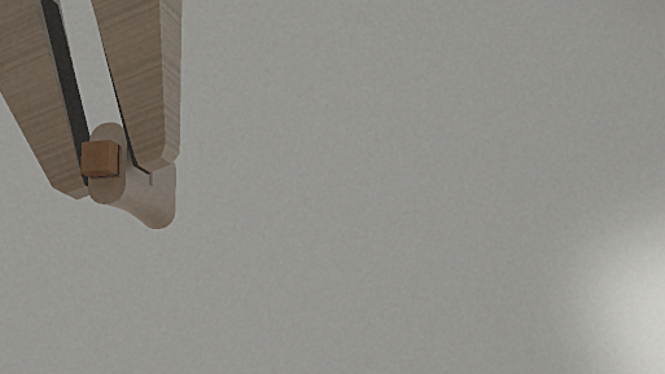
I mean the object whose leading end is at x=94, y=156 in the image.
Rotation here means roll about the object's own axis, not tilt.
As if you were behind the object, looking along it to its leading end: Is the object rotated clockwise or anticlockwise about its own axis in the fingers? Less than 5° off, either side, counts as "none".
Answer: Anticlockwise
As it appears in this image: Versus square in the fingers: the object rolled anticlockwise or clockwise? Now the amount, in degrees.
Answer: 16° clockwise
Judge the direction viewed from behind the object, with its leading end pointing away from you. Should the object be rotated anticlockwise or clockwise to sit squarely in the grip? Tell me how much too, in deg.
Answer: 16° clockwise
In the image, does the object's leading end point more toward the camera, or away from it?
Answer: Toward
